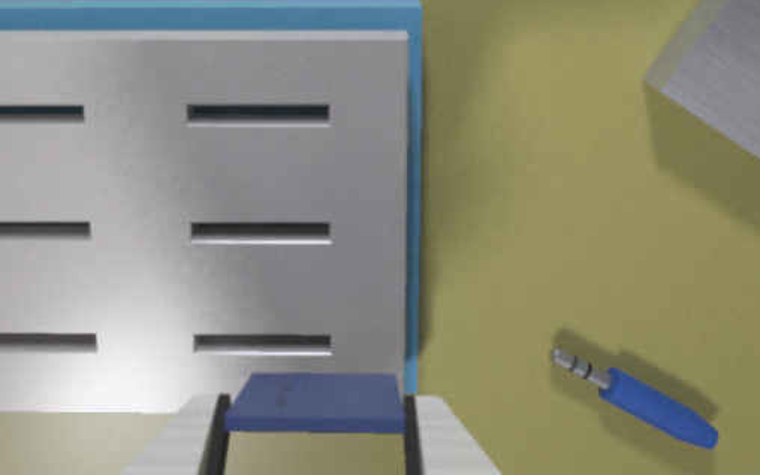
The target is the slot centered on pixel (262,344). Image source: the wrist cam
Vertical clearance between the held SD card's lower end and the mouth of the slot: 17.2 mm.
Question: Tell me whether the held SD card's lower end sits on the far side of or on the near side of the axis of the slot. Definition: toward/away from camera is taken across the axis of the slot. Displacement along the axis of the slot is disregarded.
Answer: near side
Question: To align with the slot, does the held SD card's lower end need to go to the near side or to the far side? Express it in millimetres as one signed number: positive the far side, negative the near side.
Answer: 4.9
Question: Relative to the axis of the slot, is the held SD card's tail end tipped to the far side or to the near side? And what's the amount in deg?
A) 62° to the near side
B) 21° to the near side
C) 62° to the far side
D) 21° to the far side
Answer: B
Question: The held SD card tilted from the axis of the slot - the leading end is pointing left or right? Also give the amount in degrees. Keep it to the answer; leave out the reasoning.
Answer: right, 3°
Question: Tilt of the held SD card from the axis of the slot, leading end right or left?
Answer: right
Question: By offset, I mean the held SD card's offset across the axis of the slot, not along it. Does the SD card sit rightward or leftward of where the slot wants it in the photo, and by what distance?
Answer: Rightward, 11.6 mm
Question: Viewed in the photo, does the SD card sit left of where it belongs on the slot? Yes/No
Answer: No
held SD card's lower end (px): (323, 379)
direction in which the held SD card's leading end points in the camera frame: [0.03, 0.20, 0.98]
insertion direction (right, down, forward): [0.02, -0.17, 0.98]
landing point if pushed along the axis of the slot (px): (326, 327)
